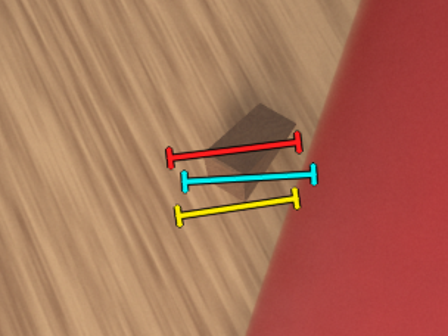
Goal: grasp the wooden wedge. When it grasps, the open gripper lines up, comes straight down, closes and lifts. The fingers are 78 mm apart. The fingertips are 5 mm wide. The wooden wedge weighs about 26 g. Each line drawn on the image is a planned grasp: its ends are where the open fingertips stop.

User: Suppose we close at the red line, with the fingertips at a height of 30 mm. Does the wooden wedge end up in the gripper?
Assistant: No
